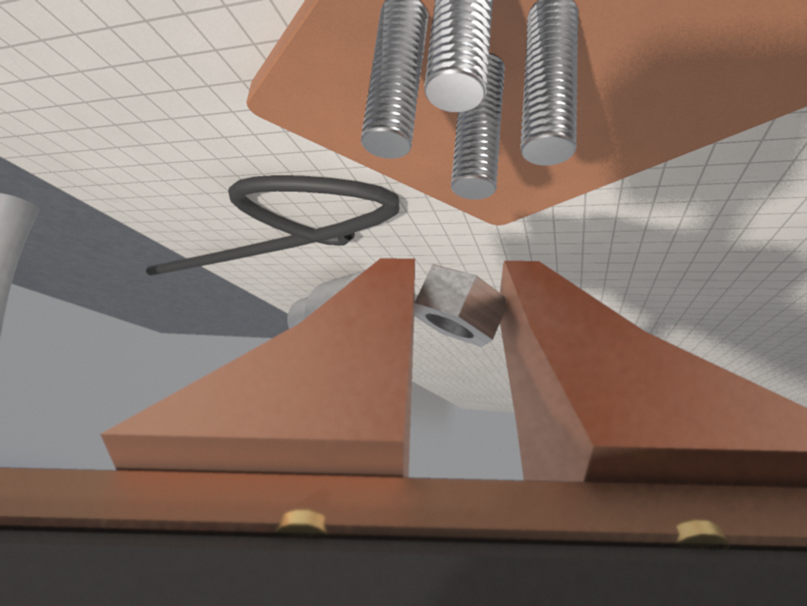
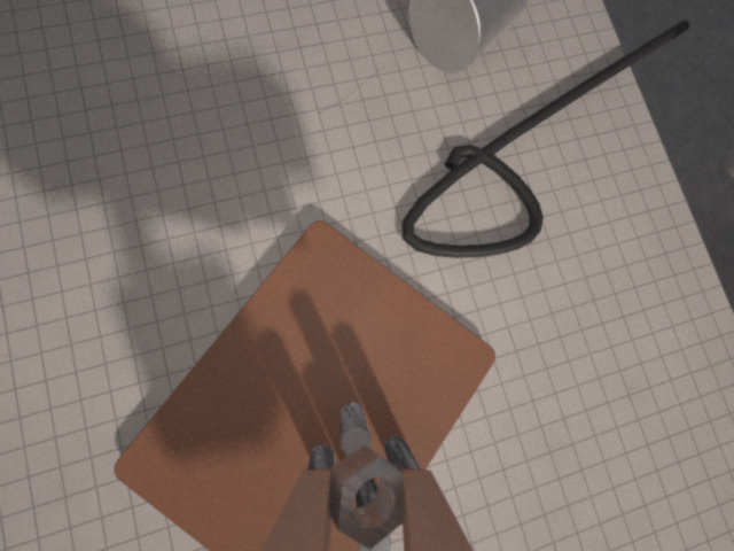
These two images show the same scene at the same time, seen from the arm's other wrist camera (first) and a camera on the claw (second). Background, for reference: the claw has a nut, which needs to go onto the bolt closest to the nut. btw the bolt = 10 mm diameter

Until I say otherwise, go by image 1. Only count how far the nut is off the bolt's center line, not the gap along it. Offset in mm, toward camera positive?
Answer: 2 mm

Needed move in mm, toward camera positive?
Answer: -2 mm

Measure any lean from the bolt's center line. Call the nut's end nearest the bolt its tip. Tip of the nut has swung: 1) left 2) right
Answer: 2

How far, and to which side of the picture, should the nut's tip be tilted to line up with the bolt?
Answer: 18° to the left
